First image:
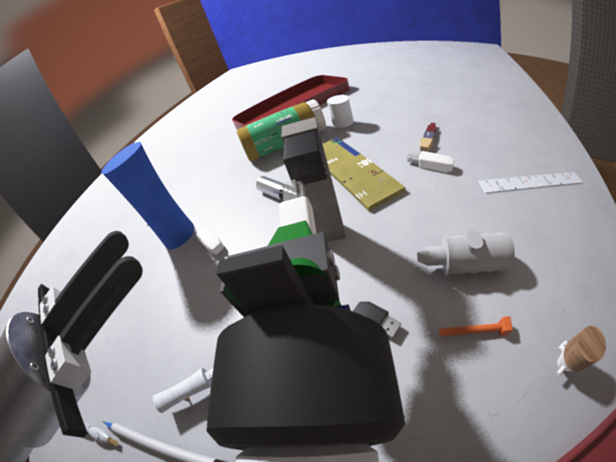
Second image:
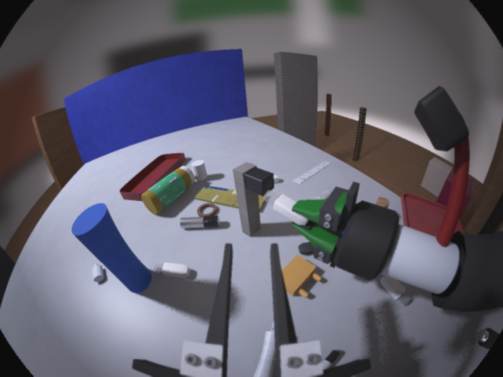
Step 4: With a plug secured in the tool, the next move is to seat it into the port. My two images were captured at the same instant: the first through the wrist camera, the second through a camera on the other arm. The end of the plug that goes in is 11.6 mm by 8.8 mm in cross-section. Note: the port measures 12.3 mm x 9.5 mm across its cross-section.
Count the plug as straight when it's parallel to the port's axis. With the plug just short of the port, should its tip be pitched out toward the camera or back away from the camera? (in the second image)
Back away from the camera

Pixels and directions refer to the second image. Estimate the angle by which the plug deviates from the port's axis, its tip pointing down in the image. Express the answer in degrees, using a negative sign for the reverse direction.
-6

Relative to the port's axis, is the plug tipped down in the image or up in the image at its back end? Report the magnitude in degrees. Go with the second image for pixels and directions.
6° down

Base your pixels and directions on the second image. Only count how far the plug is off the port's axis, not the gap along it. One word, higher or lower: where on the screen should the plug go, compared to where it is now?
higher

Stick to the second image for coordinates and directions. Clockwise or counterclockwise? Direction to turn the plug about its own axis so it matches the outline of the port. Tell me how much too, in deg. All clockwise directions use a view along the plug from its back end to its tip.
2° clockwise

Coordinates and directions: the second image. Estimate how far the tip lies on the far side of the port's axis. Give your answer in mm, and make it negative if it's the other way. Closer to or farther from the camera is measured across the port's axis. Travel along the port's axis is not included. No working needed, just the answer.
-3.1

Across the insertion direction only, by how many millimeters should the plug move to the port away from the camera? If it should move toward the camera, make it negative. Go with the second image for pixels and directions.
+3.1 mm
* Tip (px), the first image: (293, 186)
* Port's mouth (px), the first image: (305, 169)
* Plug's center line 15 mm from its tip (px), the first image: (295, 206)
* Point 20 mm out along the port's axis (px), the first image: (307, 190)
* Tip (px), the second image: (267, 194)
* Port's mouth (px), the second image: (268, 185)
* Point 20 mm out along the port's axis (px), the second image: (283, 191)
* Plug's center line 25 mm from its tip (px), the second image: (286, 206)
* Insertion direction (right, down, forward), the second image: [-0.73, -0.33, 0.60]
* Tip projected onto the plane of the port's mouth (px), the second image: (263, 193)
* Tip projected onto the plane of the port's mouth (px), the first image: (293, 181)

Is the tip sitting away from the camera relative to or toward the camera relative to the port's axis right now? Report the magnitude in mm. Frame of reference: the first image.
7.7 mm away

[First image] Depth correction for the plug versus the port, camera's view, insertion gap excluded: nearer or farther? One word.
nearer
